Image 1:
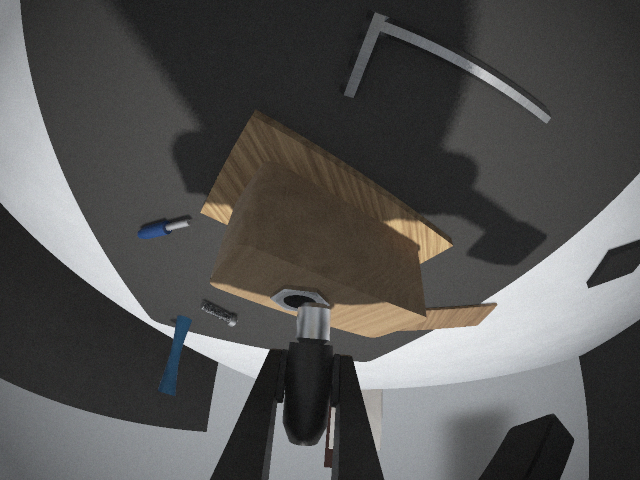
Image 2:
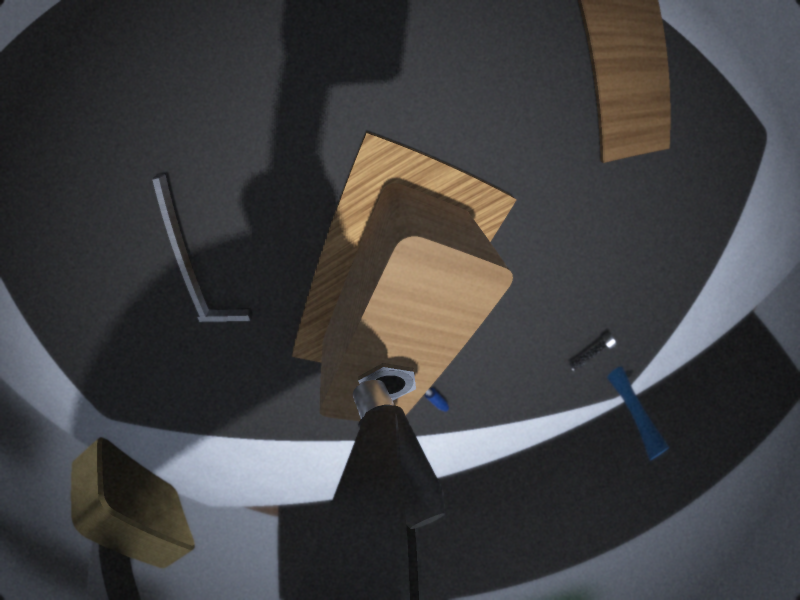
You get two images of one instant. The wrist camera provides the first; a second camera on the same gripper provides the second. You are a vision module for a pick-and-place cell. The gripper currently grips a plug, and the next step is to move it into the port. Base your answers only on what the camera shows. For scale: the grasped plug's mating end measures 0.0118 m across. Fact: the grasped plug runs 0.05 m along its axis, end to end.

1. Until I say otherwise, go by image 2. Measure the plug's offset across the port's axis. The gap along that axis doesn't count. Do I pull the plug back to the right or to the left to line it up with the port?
right

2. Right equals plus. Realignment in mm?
7 mm

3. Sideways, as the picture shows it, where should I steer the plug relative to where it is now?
Further right

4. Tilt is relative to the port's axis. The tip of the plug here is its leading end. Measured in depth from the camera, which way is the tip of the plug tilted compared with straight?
Away from the camera

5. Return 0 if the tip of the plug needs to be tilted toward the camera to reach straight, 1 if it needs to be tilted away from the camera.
0

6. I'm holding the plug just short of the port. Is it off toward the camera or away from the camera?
It's off toward the camera.

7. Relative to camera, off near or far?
Near

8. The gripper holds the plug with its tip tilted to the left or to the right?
The tip is tilted to the left.

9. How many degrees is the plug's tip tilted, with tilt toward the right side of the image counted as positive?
-15°
